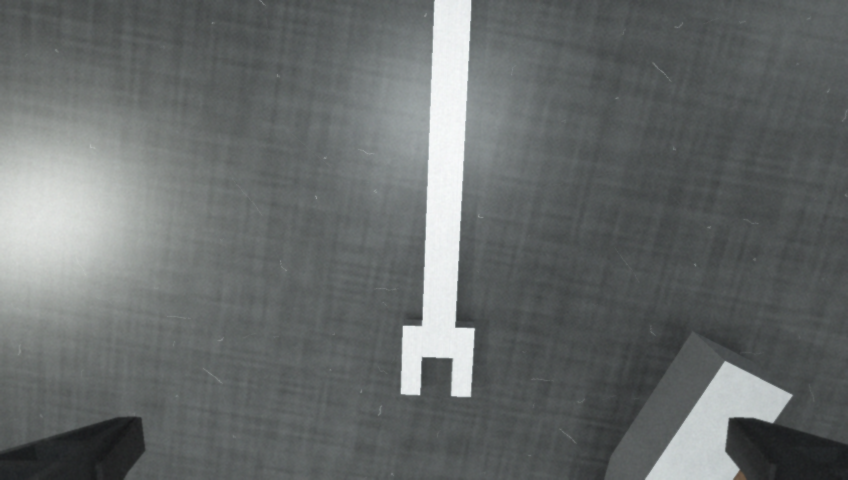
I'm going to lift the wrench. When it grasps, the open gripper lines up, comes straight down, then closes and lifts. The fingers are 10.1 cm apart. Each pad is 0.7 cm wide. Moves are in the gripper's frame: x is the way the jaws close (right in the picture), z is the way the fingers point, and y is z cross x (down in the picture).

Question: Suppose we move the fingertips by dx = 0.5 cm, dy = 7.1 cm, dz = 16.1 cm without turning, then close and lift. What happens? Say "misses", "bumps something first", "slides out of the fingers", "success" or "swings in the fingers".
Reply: success

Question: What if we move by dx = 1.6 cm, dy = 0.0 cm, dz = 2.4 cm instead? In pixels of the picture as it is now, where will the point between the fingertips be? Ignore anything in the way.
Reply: (510, 374)

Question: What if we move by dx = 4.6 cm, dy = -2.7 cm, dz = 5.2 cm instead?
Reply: (620, 219)

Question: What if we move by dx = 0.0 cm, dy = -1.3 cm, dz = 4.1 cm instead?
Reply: (432, 288)
